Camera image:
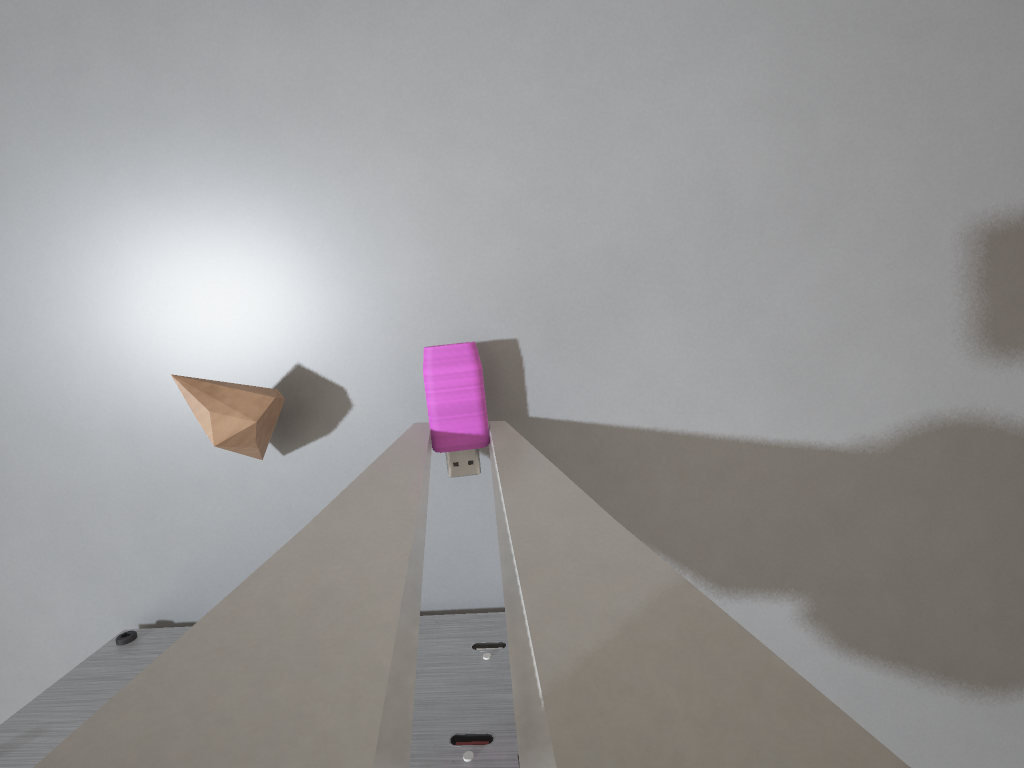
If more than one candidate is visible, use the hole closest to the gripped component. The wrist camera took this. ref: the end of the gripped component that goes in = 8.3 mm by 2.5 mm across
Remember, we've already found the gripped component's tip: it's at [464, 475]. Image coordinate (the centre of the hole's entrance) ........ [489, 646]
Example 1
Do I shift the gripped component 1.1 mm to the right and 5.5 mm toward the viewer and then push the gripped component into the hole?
Not yet. Twist the gripped component 9° clockwise, as seen from its tail end. Then make that move, and guide it straight in.
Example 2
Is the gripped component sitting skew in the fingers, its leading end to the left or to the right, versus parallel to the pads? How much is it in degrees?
right, 6°
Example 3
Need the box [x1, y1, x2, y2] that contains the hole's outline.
[472, 642, 506, 650]
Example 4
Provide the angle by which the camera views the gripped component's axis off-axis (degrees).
73°
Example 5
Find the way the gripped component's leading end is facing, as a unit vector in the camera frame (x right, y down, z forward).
[0.10, 0.99, 0.14]
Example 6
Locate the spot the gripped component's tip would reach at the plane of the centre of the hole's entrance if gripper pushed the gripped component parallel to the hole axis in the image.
[483, 634]
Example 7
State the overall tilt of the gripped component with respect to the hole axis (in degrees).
0°
